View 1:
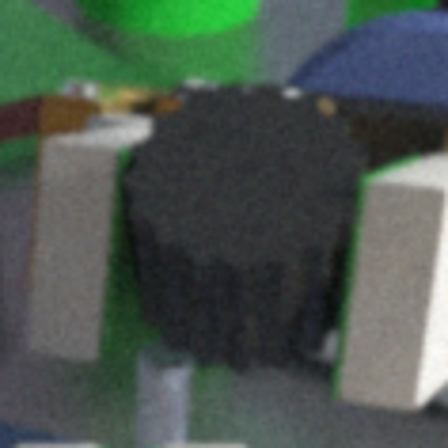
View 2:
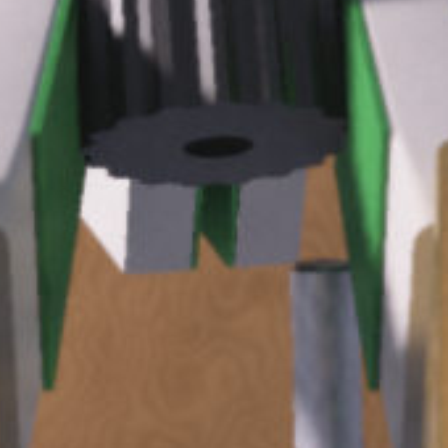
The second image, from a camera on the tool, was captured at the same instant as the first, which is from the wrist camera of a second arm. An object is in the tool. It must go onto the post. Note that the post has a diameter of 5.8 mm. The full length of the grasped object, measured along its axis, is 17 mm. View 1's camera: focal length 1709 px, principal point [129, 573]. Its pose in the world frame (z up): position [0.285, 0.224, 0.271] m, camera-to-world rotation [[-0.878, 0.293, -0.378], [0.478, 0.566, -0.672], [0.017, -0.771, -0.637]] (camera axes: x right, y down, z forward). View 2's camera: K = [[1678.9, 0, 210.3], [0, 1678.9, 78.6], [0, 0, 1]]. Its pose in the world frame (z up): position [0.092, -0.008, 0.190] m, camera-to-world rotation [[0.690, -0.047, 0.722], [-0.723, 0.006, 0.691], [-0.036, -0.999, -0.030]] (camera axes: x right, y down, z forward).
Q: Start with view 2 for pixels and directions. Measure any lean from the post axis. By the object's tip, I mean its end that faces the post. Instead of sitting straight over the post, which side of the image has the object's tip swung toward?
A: Right

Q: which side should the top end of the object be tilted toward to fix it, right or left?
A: right

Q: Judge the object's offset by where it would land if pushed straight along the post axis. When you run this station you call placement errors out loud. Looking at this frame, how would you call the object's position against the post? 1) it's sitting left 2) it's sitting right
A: 1

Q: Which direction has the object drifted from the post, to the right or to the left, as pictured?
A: It has drifted to the left.

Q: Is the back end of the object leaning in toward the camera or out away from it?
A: away

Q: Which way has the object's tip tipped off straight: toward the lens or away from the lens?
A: Toward the lens, by 22°.
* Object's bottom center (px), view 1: [247, 283]
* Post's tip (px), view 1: [165, 352]
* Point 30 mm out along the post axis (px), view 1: [174, 95]
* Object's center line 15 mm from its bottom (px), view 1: [246, 186]
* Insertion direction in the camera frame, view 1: [-0.02, 0.77, 0.64]
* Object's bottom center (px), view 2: [218, 147]
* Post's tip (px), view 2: [323, 262]
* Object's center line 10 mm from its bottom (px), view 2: [210, 39]
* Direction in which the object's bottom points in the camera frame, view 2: [0.07, 0.94, -0.34]
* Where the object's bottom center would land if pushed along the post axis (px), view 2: [222, 266]
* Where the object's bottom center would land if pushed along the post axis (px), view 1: [241, 365]

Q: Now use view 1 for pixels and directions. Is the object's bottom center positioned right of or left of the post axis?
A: Right

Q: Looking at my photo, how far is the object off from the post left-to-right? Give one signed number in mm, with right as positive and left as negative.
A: +8.4 mm

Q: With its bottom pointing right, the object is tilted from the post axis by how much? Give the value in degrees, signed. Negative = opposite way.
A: 3

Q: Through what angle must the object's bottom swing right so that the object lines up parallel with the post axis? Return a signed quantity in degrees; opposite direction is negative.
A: -3
